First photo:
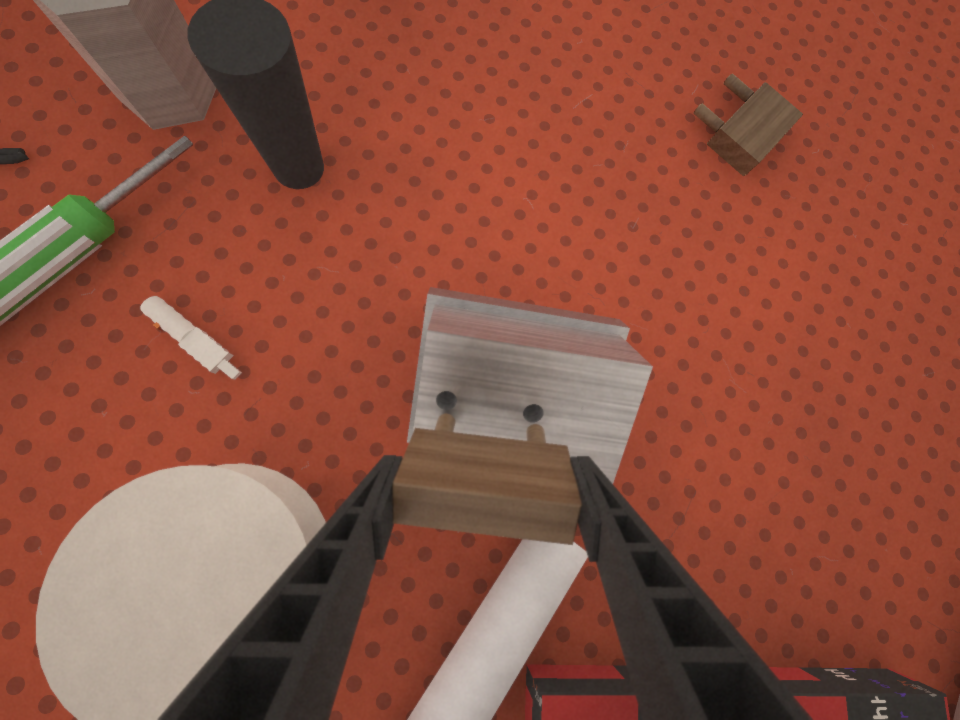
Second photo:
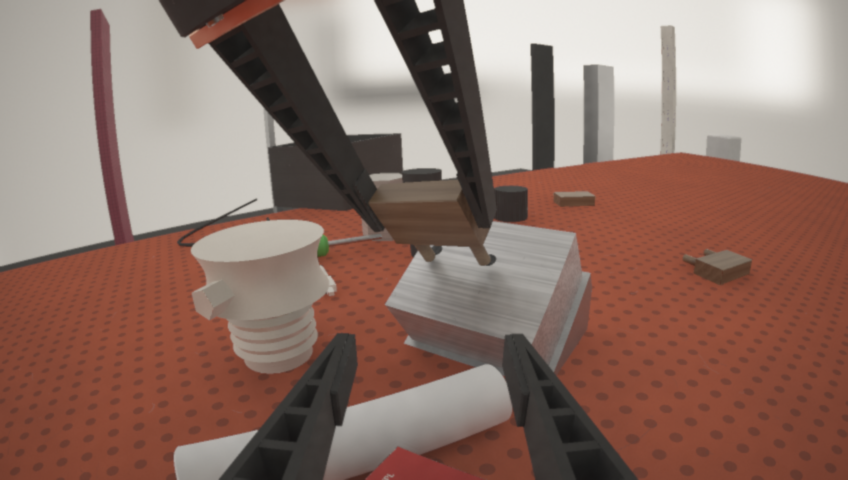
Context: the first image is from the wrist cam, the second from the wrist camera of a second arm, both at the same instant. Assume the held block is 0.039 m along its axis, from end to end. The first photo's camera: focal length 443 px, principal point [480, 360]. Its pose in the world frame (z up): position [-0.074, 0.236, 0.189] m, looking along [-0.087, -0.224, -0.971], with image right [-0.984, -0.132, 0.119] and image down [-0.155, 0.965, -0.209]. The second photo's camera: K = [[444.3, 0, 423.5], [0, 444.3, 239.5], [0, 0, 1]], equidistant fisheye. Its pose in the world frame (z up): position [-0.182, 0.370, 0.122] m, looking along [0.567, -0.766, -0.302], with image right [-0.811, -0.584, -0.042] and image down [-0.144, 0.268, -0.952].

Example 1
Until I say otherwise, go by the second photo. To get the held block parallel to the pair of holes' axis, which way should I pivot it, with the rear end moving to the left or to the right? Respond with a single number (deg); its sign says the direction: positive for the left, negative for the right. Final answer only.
-3.5

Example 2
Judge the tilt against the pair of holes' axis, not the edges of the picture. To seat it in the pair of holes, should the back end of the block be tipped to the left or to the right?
right

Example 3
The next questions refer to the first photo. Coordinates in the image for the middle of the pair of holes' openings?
[490, 407]

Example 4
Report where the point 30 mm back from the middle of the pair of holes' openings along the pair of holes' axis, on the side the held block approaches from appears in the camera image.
[496, 465]

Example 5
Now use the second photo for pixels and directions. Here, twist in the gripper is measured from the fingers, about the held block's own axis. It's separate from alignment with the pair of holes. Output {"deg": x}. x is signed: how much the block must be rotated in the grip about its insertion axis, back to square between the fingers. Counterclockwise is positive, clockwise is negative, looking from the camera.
{"deg": 5.8}

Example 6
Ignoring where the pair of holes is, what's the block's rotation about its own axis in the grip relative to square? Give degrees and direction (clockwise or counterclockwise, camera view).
5.8° clockwise

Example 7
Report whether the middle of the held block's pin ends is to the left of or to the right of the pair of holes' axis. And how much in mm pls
Left, 2.7 mm

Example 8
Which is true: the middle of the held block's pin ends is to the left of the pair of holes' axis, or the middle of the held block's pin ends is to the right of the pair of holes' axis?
Left

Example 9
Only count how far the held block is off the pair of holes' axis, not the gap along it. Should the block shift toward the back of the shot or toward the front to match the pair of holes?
Toward the back

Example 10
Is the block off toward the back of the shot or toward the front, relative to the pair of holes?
Toward the front

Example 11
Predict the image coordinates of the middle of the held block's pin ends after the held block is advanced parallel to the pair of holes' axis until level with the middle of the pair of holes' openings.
[458, 263]

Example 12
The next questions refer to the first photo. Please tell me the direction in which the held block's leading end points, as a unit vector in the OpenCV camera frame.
[0.06, -0.35, 0.94]

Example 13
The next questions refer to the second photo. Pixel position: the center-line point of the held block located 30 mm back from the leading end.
[425, 209]

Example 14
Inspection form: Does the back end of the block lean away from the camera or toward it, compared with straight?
The back end leans 3.4° away from the camera.

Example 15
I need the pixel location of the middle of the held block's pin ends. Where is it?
[456, 260]

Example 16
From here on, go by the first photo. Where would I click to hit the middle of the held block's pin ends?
[490, 425]

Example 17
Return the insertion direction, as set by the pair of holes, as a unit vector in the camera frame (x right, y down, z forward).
[-0.03, -0.36, 0.93]

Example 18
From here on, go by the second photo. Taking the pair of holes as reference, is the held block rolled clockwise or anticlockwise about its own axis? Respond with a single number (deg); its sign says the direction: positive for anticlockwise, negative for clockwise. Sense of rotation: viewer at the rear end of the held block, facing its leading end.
4.5

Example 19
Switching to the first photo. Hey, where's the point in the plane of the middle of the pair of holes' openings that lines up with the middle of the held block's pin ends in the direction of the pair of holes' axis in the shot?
[490, 421]

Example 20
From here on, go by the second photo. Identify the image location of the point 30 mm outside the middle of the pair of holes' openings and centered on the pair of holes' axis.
[437, 205]

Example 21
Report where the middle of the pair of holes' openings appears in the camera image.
[461, 254]
